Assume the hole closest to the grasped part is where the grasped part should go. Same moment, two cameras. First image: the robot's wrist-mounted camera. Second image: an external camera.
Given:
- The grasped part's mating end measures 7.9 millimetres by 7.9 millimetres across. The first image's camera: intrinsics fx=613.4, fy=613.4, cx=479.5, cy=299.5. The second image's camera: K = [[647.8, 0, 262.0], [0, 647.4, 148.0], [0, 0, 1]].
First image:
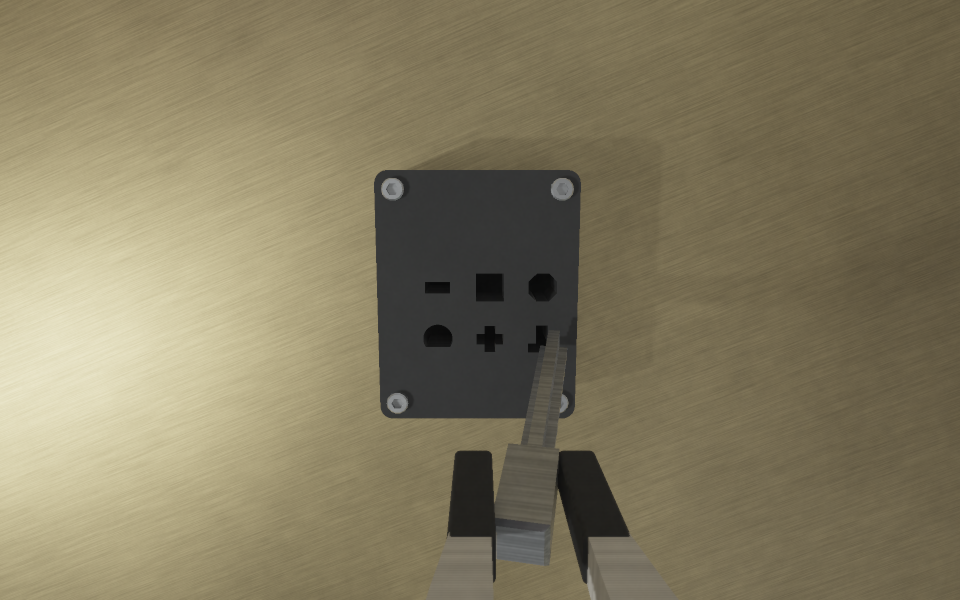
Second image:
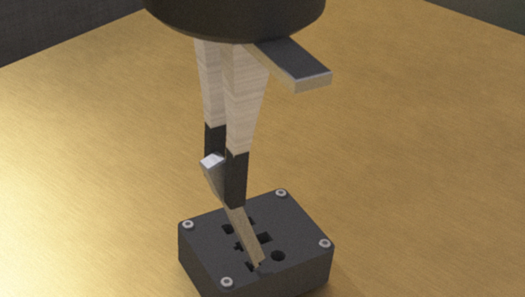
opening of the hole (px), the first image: x=541, y=339
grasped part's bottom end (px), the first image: x=554, y=341
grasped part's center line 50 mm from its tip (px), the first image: x=534, y=460
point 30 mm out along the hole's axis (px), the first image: x=553, y=366
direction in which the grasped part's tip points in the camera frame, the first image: [0.19, -0.47, 0.86]
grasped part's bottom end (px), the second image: x=258, y=260
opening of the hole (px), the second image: x=253, y=265
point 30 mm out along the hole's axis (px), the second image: x=257, y=226
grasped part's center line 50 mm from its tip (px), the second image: x=228, y=194
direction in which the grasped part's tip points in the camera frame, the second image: [0.30, 0.76, 0.58]
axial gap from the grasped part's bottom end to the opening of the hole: 6.1 mm
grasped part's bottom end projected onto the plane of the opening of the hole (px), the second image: x=257, y=268
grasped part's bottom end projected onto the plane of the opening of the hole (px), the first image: x=551, y=336

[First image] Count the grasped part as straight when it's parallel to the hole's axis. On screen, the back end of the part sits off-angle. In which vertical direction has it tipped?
Down

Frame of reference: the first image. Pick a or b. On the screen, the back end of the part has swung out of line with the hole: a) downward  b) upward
a

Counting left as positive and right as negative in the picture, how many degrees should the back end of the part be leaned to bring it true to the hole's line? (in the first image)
-11°

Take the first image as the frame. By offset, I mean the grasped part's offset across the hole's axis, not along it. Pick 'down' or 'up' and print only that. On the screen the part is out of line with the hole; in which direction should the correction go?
down

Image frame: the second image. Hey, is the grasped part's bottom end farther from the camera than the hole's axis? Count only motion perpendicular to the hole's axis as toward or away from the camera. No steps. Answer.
no

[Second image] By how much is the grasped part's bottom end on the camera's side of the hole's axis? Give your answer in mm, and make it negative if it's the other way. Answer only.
2.0
